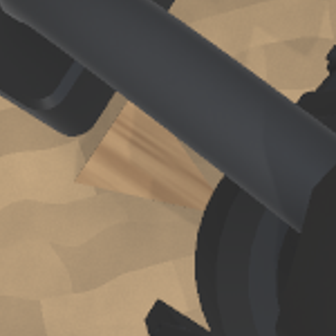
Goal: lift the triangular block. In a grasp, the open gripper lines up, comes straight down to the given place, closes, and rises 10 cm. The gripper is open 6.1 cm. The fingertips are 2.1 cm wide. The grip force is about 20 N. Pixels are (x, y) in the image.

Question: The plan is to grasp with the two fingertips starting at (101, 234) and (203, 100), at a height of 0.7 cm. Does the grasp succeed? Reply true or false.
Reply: true
